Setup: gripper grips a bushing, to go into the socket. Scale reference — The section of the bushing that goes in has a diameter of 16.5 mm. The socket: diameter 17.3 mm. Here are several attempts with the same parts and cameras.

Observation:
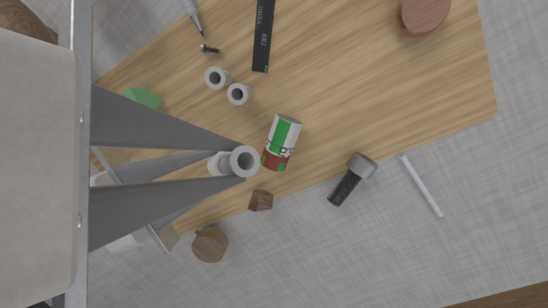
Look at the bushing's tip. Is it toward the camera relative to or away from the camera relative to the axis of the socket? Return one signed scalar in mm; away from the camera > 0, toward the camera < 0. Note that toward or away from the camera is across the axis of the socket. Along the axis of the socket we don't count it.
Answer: -2.5
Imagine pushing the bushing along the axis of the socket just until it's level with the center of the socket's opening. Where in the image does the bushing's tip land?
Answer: (225, 164)
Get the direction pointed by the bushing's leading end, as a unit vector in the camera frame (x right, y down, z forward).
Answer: [-0.54, 0.12, 0.84]

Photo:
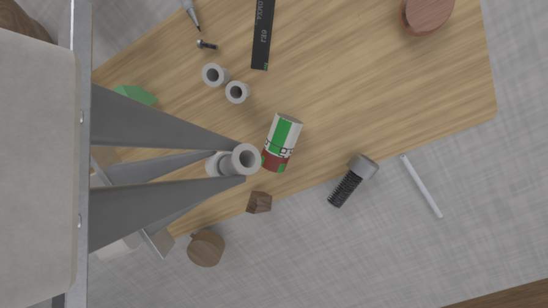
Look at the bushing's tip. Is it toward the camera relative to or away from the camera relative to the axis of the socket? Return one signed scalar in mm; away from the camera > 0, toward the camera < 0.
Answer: +0.2
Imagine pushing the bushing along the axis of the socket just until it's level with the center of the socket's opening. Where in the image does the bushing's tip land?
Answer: (228, 166)
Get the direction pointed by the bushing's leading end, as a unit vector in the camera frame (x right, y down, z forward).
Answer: [-0.58, 0.21, 0.79]

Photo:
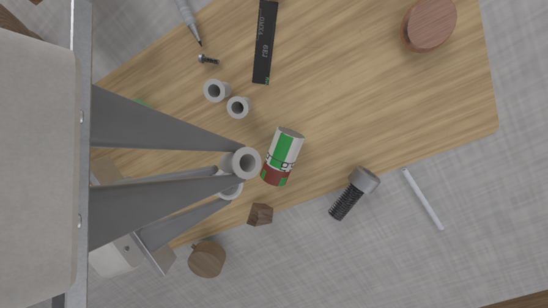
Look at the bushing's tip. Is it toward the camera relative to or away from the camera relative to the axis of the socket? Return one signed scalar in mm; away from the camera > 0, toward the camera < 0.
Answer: -4.3
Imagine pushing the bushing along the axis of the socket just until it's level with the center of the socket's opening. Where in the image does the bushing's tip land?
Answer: (228, 163)
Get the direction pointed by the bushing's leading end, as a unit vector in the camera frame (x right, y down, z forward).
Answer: [-0.59, 0.04, 0.81]

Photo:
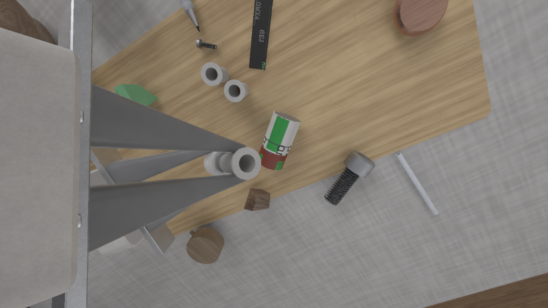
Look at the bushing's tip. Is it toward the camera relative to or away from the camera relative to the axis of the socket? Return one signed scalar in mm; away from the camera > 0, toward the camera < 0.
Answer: 0.0
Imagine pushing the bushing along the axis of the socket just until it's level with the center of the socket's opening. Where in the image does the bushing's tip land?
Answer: (226, 162)
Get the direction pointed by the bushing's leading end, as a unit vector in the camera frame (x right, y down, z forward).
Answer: [-0.58, 0.02, 0.82]

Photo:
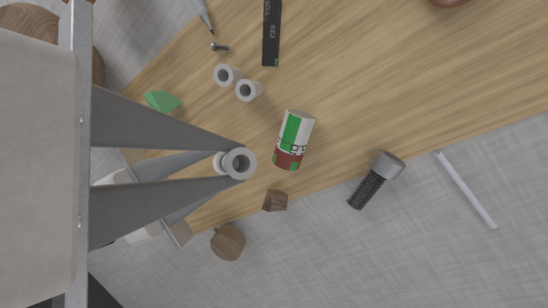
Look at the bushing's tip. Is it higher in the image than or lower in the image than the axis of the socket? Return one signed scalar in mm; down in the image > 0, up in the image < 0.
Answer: 0.0
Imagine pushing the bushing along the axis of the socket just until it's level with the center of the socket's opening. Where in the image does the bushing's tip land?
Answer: (231, 162)
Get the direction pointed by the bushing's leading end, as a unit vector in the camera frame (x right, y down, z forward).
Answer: [-0.40, 0.03, 0.92]

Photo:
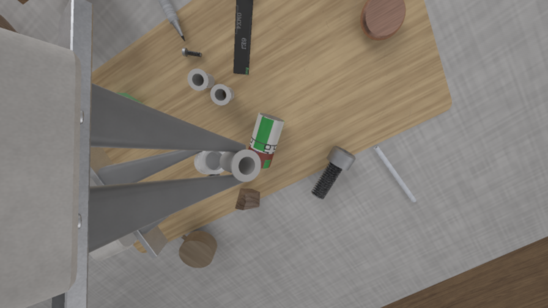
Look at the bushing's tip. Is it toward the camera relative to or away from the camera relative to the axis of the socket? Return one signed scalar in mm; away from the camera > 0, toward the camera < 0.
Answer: +2.5
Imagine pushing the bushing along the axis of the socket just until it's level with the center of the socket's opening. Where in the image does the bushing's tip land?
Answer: (219, 162)
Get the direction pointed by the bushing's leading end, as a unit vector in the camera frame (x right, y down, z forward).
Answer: [-0.56, -0.07, 0.82]

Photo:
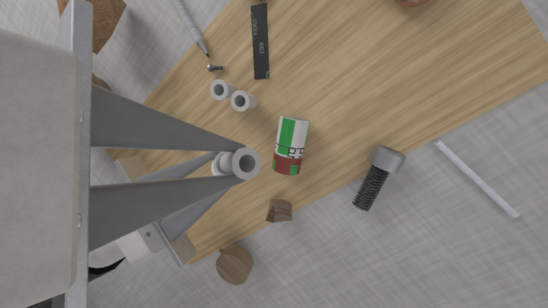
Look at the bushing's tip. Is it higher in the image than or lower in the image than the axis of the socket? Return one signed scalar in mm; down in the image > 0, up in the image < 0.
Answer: -0.3
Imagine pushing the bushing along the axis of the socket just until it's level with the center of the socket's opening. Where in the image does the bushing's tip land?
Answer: (228, 164)
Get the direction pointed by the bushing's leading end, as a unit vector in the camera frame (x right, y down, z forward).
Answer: [-0.58, 0.02, 0.82]

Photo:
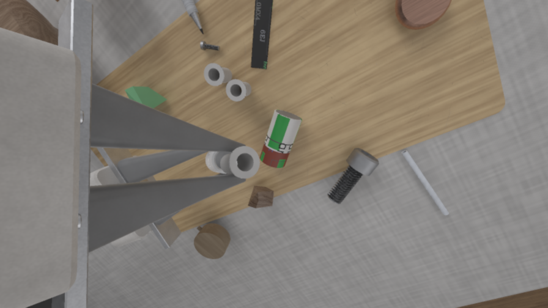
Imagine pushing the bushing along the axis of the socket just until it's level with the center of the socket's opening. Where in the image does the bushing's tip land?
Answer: (225, 163)
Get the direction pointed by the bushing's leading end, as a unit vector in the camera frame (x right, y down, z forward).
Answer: [-0.51, 0.08, 0.85]
